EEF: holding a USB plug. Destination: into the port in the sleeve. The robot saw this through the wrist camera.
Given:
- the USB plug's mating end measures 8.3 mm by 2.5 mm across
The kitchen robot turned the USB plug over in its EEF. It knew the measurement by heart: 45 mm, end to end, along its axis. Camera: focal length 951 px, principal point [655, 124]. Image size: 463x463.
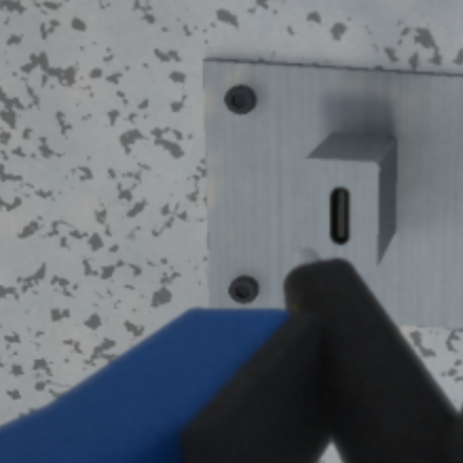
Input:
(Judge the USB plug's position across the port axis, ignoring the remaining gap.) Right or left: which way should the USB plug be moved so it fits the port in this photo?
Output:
left
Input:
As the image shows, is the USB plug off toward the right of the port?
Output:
Yes
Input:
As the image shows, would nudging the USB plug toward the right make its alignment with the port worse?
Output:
Yes
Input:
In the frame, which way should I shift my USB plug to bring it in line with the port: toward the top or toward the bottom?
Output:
bottom
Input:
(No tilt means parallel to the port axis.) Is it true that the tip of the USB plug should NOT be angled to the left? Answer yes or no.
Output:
yes
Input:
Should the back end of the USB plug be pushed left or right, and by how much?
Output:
Left, 26°
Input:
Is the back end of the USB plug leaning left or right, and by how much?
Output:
Right, 26°
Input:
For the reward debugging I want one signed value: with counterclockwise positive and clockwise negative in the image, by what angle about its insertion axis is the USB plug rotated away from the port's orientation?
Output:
5°
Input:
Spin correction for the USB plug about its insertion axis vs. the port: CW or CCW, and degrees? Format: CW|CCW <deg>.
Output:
CW 5
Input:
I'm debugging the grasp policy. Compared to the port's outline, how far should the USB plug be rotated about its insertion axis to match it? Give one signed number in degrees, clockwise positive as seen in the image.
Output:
5°
